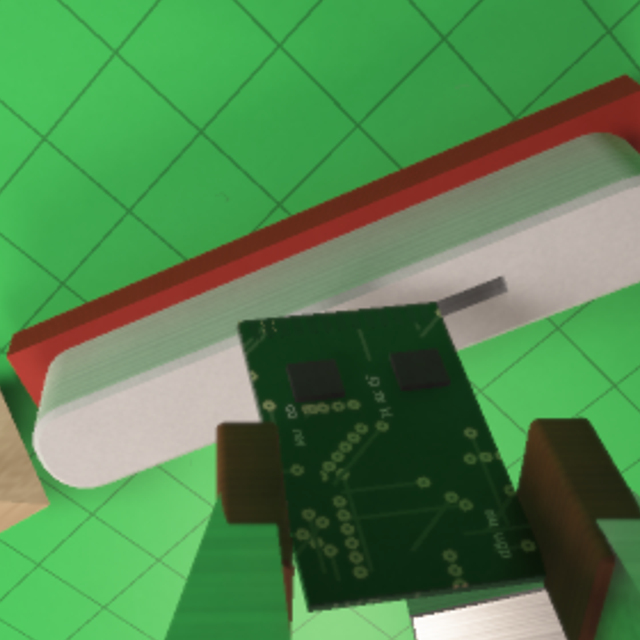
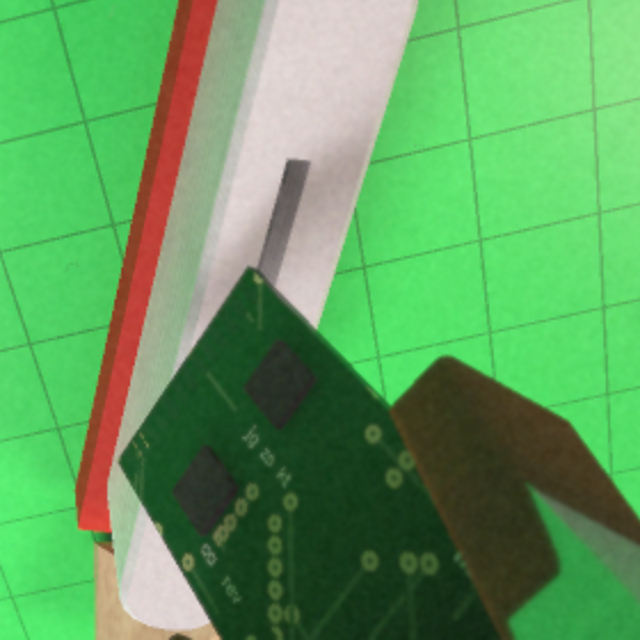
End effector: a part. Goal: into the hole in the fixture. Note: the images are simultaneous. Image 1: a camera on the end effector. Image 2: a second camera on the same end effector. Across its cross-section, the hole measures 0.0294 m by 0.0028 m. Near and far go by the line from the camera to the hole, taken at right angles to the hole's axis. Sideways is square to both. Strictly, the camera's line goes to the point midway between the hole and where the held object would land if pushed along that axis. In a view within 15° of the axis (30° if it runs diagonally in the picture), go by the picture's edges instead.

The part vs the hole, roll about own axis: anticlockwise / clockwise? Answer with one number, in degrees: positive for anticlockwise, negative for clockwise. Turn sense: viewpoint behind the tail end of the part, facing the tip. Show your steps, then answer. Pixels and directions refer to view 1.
Across its tip, its midline runs from (236, 324) to (434, 304)
Matched to the hole, that would run from (243, 352) to (433, 275)
So it's rolled about 23° clockwise
Final answer: -23

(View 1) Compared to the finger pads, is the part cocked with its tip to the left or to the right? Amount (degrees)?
left, 8°

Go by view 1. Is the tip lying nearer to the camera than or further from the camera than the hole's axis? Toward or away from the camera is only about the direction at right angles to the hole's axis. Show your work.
View 1: tip at (336, 314), hole at (409, 321)
View 2: tip at (184, 366), hole at (268, 268)
Let g be the gap along the axis, d the offset away from view 1's camera, and s the offset to the right in view 1
s ≈ -9.5 mm
In view 1 it looks -4.6 mm out along the axis: 0.48 g + 0.88 d + 0.05 s = -4.6
In view 2 it looks -13.0 mm across the axis (right is positive): 0.81 d + 0.59 s = -13.0
Solving: g = 8.1 mm, d = -9.1 mm
Final answer: nearer

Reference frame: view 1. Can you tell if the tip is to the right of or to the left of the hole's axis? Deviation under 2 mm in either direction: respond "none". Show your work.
Tip at (336, 314), hole at (409, 321)
Gap along the axis ≈ 8.3 mm
Pushed straight in, it lands at (330, 289)
Its miss has a component of 65.9 px to the left
Scale that way ≈ 6.95 px/mm
Offset = 65.9 / 6.95 = 9.5 mm
Final answer: left

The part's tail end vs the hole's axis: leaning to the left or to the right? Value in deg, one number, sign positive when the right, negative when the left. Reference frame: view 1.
+2

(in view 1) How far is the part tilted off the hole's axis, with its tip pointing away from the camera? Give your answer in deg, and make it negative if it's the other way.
-19

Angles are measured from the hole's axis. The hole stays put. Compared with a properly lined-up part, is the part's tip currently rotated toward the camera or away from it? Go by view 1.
The tip is rotated 19° toward the camera.
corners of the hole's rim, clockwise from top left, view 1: (313, 349), (503, 275), (508, 291), (320, 364)
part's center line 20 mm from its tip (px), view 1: (372, 422)
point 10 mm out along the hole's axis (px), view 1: (421, 353)
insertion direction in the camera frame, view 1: [-0.02, -0.58, 0.81]
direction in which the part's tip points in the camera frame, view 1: [-0.16, -0.79, 0.60]
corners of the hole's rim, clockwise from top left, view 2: (287, 158), (311, 161), (251, 369), (229, 366)
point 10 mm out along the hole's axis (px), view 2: (290, 319)
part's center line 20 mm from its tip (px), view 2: (283, 498)
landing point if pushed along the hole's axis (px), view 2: (173, 321)

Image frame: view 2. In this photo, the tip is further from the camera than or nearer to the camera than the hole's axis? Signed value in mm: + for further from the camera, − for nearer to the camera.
+3.4

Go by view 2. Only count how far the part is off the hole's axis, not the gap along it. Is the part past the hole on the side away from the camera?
Yes
